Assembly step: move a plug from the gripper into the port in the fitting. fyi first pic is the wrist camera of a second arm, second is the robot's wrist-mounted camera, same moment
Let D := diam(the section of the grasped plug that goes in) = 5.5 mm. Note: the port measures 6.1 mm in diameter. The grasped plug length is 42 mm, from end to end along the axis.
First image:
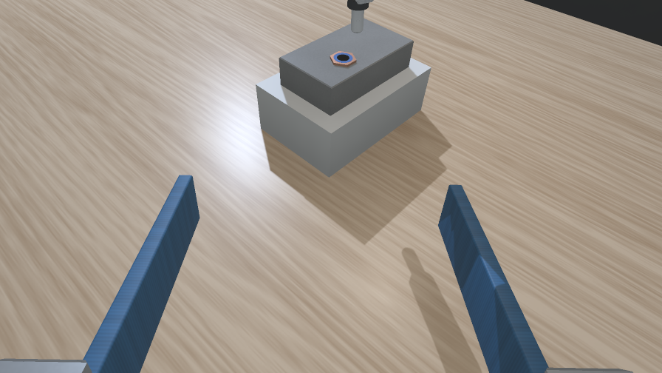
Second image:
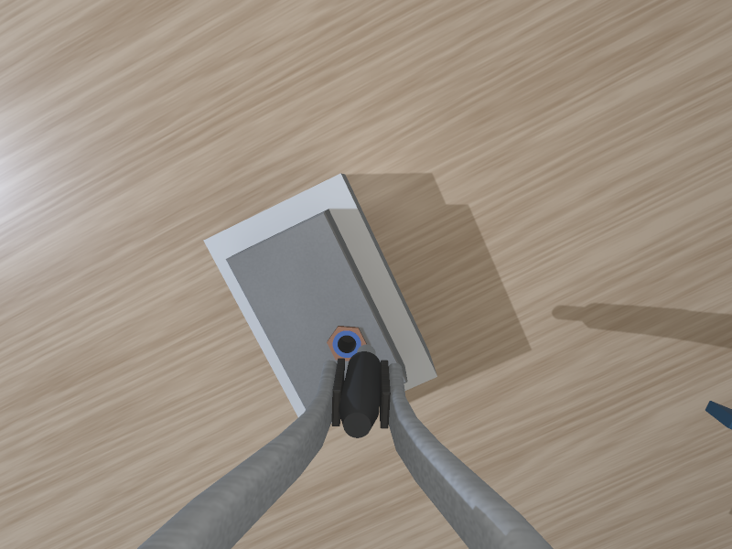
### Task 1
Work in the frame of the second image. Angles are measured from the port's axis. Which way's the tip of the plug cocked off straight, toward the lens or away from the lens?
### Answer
Toward

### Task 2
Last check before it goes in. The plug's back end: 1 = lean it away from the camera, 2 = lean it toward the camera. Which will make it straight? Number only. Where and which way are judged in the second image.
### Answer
2

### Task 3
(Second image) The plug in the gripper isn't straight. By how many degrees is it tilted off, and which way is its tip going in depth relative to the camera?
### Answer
1.9°, tip toward the camera

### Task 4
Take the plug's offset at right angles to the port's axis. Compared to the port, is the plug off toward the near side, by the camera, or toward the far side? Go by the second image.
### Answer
Toward the near side, 3.5 mm.

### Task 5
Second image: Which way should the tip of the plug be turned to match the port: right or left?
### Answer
Left

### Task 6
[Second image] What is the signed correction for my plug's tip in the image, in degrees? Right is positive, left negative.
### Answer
-1.8°

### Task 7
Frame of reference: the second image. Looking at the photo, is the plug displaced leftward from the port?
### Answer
No

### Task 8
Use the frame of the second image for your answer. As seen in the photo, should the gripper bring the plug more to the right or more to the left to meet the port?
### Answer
It should bring it more to the left.
